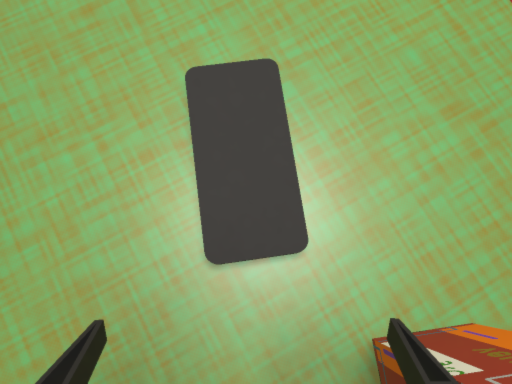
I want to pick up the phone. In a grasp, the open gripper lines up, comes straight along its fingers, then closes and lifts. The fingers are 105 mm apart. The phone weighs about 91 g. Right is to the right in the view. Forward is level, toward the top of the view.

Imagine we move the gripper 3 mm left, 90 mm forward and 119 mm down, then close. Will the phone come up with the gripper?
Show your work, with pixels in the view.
Open fingertips: [173, 178] and [315, 179]
Their height above the table: 14 mm
Way in: clear.
Between the pads: nothing. They close 3 mm short of it.
Answer: No

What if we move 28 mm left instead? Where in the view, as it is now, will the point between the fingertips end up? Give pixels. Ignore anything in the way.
[172, 329]

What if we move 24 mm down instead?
[248, 321]

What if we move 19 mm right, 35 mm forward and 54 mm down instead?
[284, 246]
